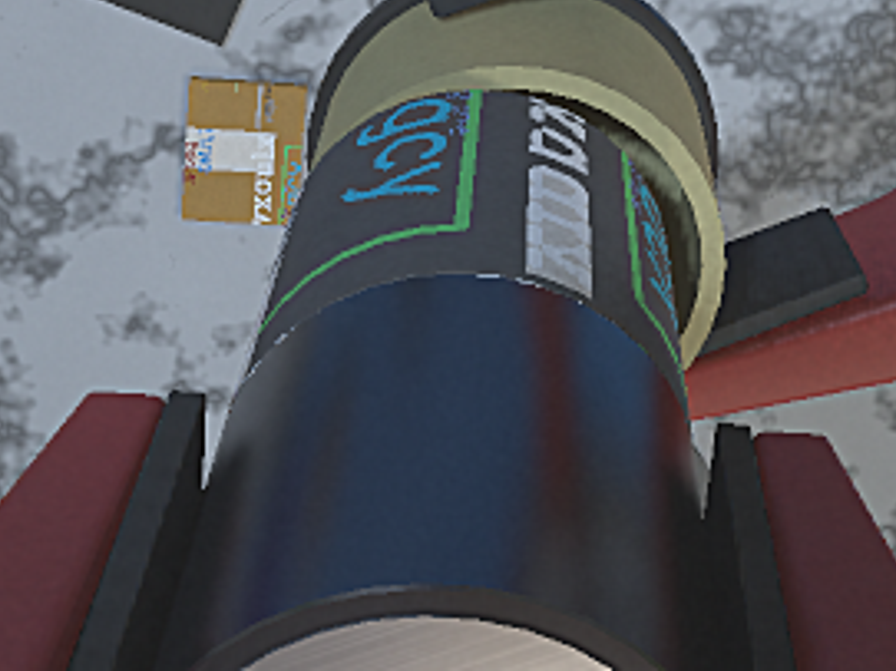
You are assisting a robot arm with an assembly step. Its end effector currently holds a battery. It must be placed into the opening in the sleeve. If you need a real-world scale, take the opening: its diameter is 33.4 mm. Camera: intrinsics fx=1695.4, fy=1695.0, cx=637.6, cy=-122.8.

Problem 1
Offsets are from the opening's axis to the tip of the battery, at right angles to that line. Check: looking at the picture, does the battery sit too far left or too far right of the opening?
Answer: Too far left
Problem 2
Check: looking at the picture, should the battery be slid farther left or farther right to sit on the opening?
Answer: Farther right
